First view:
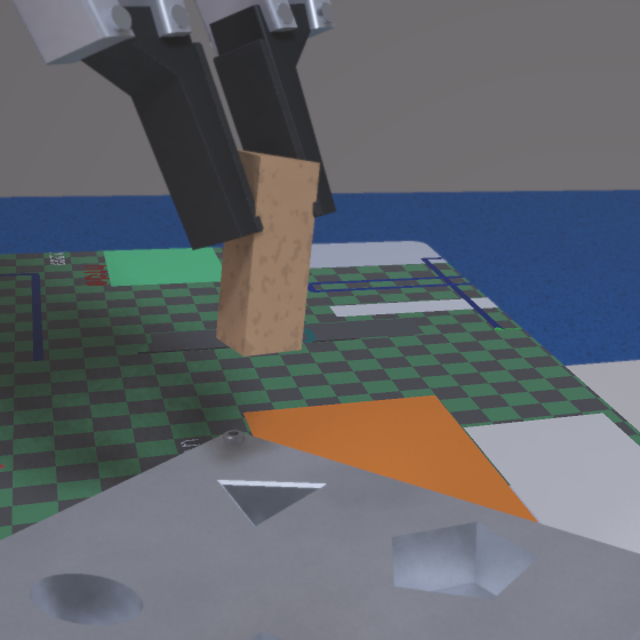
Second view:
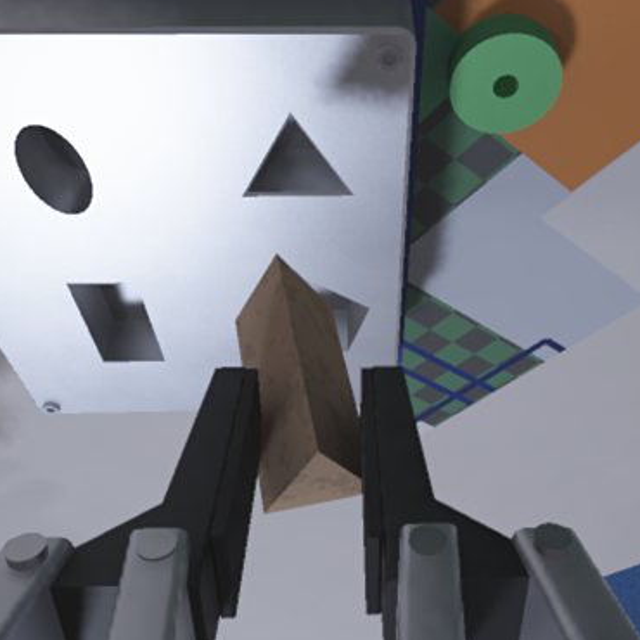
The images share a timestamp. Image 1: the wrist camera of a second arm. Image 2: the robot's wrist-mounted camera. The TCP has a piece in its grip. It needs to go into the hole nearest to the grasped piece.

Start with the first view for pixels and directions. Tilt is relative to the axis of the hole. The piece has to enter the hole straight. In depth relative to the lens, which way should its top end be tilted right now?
Toward the lens
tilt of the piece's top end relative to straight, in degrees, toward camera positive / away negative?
-8.8°
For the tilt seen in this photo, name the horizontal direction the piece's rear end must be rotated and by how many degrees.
Left, 7.3°
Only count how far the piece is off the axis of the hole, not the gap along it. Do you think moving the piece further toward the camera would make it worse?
Yes
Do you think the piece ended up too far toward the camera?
Yes
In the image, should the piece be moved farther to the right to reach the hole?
Yes
